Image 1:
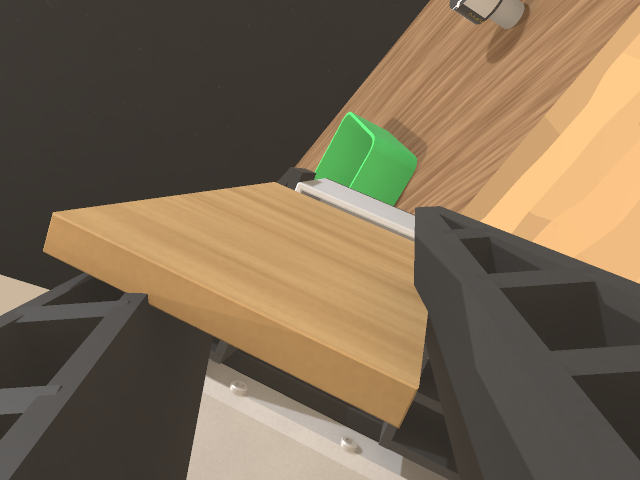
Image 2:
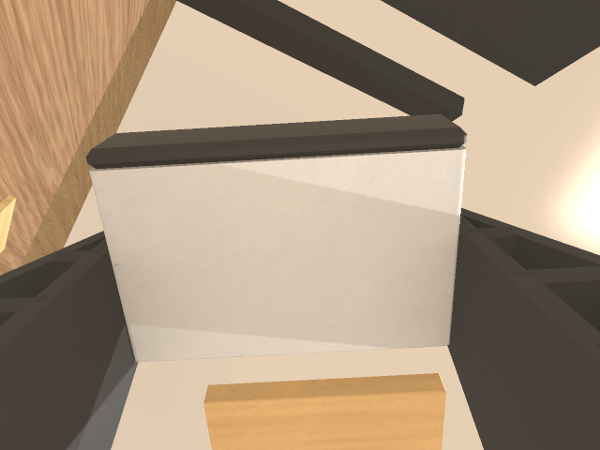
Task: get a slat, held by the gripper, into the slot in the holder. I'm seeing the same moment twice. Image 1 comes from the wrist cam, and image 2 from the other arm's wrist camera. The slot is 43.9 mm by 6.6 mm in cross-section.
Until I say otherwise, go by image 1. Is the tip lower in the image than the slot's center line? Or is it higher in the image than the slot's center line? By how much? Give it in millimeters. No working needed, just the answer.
4.2 mm higher

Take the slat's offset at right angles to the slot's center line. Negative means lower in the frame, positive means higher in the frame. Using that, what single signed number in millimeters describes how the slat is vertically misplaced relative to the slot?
+4.2 mm

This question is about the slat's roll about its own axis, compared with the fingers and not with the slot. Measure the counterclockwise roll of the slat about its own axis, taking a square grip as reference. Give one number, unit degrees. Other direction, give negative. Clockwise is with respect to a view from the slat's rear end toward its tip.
-26

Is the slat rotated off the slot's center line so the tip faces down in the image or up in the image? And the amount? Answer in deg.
0 degrees

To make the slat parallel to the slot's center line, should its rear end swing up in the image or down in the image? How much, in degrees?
0 degrees

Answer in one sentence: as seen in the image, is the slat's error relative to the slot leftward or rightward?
Its error is leftward.

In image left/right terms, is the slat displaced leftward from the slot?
Yes
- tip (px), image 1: (349, 224)
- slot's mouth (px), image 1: (371, 234)
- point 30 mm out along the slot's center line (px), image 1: (351, 254)
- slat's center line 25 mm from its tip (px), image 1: (325, 240)
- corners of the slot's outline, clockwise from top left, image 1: (301, 190), (455, 256), (444, 279), (293, 213)
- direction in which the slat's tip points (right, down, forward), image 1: [0.24, -0.15, 0.96]
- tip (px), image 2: (323, 387)
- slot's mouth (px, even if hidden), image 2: (292, 334)
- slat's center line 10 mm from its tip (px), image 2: (325, 429)
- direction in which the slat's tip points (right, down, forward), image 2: [-0.06, -0.91, -0.40]
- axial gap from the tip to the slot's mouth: 13.6 mm
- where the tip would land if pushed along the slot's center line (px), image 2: (320, 323)
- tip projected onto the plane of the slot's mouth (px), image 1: (358, 218)

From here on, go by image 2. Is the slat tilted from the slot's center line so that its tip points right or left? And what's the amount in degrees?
0 degrees
